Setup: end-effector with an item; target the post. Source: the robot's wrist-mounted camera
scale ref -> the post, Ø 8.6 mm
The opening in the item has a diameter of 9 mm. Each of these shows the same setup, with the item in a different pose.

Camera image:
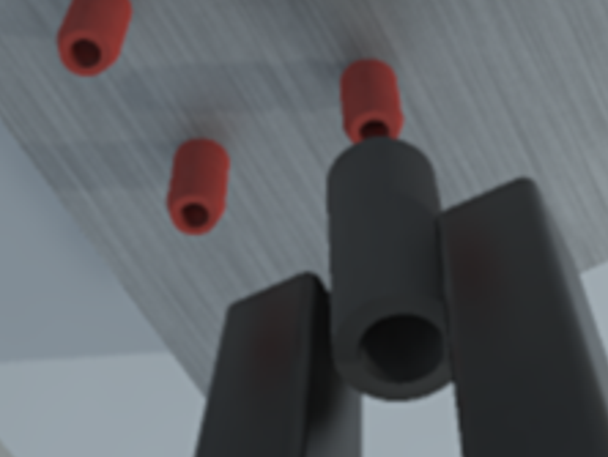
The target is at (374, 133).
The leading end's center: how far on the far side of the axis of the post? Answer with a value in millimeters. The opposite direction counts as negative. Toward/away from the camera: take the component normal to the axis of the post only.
0.0
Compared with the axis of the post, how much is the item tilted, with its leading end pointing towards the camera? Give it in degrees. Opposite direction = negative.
0.0
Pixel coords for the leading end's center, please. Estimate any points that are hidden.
(380, 184)

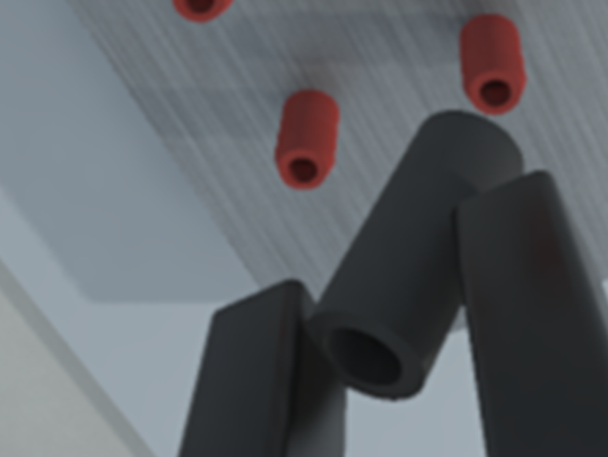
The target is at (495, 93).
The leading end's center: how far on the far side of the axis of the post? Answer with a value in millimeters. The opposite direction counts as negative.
1.4
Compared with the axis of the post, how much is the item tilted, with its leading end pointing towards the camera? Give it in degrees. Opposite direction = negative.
9.7
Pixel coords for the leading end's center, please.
(470, 152)

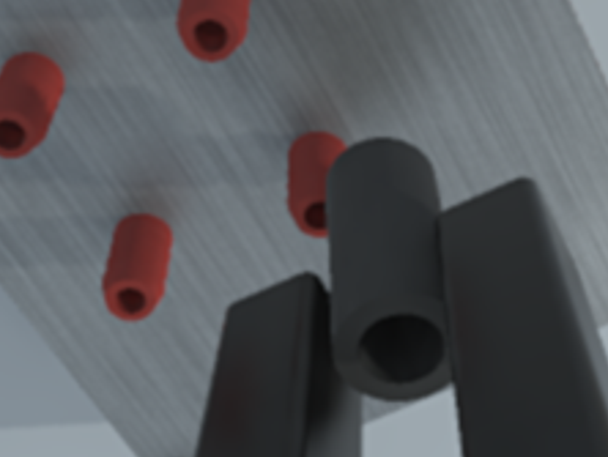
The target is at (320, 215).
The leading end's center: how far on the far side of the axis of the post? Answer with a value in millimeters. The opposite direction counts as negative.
-4.0
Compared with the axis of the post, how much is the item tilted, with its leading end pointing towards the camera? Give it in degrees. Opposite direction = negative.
0.0
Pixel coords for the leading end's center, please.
(380, 184)

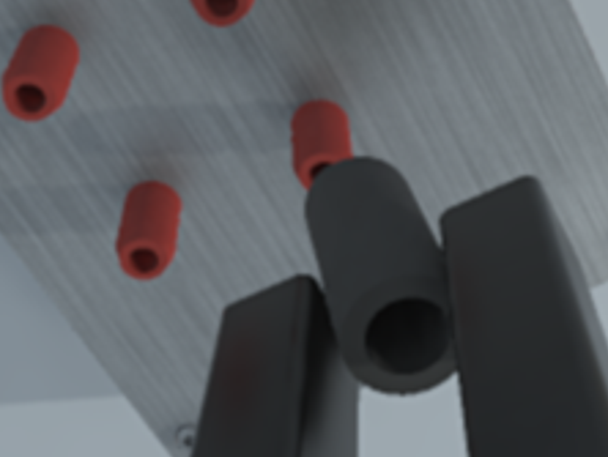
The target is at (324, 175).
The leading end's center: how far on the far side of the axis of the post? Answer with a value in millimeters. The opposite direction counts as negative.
-0.7
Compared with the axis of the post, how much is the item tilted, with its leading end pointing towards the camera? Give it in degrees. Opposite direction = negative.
-6.0
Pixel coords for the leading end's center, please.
(358, 206)

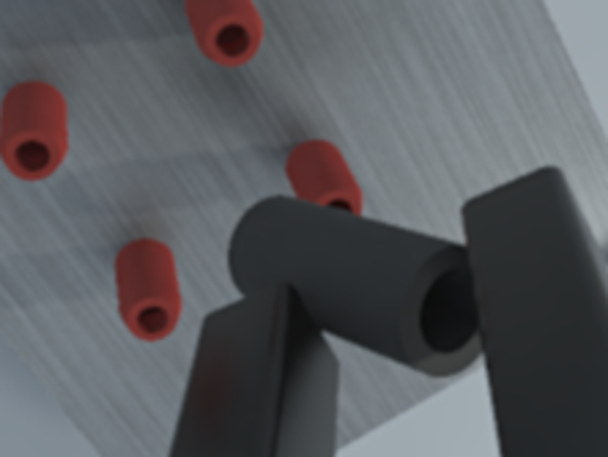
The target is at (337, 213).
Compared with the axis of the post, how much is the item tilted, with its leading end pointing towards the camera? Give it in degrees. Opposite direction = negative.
-3.3
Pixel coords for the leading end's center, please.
(273, 249)

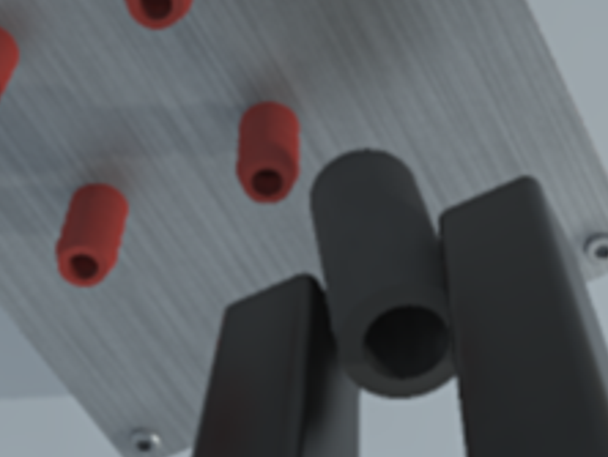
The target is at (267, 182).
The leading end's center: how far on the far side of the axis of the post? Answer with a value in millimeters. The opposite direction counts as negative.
-0.4
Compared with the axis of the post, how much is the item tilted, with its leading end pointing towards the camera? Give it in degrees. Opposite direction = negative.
-4.5
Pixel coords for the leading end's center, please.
(363, 197)
